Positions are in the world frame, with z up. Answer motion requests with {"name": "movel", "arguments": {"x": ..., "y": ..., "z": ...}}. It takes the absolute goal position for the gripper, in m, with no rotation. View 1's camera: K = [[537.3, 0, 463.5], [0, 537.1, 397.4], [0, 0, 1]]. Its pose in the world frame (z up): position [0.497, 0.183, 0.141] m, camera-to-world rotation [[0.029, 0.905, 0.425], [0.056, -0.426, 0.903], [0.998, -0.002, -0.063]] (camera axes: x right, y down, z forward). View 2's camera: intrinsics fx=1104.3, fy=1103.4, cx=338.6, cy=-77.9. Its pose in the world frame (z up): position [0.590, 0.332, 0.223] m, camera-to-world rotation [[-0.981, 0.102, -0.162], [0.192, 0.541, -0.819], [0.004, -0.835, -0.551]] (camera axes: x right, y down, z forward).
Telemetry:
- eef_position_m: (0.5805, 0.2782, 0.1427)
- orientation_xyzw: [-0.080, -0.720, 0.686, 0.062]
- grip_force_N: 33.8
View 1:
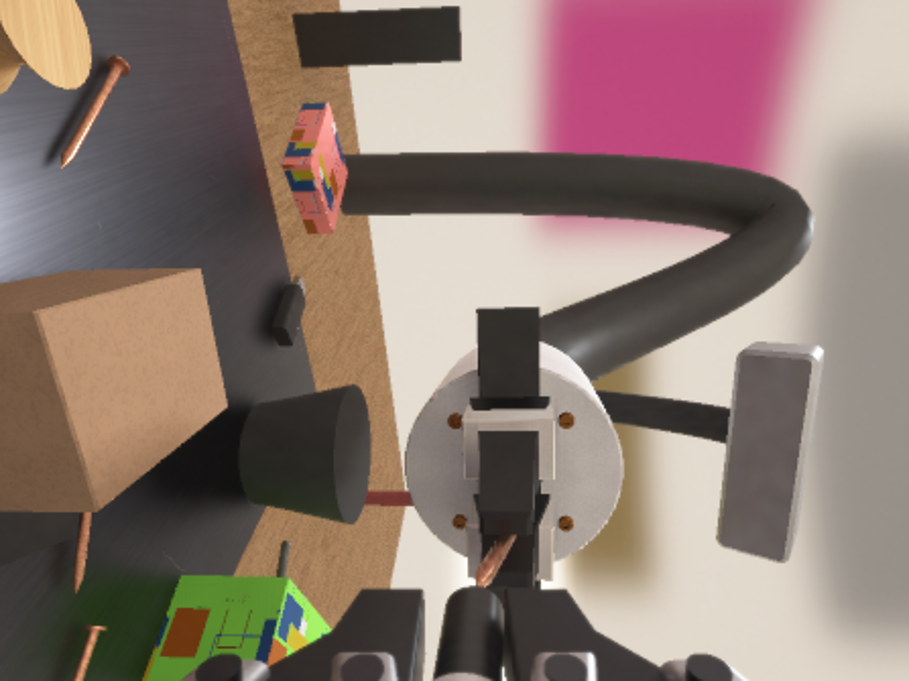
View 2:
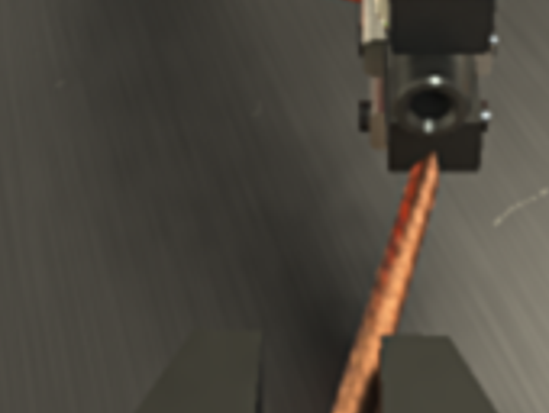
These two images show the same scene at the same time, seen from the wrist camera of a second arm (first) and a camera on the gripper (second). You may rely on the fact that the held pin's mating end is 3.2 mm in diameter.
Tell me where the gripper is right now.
(0.5805, 0.2782, 0.1427)

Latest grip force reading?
33.8 N

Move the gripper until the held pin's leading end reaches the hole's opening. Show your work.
Now at (0.5805, 0.2782, 0.1427)
Move by (-0.0017, -0.0067, -0.0003)
x: 0.5805 - 0.0017 = 0.5788
y: 0.2782 - 0.0067 = 0.2715
z: 0.1427 - 0.0003 = 0.1424
Final answer: {"name": "movel", "arguments": {"x": 0.5788, "y": 0.2715, "z": 0.1424}}
